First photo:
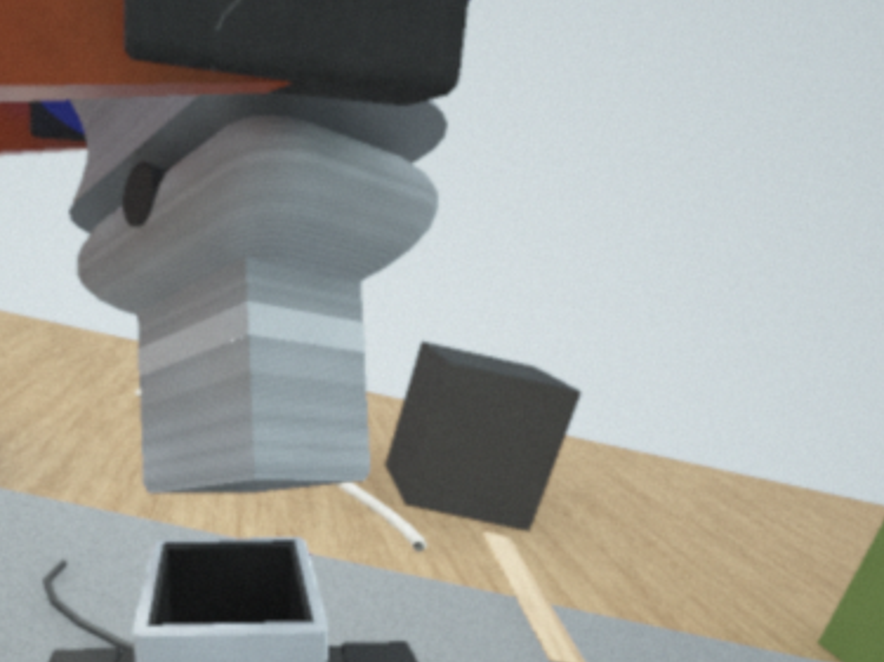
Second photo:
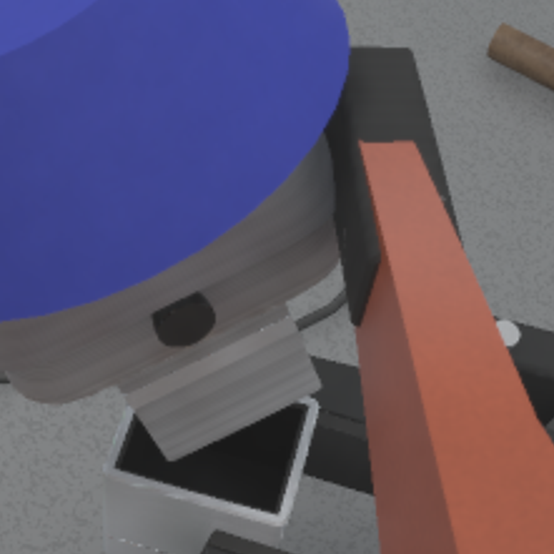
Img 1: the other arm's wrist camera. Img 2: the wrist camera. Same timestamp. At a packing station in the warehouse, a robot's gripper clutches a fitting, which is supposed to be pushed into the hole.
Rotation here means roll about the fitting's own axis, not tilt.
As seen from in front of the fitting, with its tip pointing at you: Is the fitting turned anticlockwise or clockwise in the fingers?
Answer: clockwise
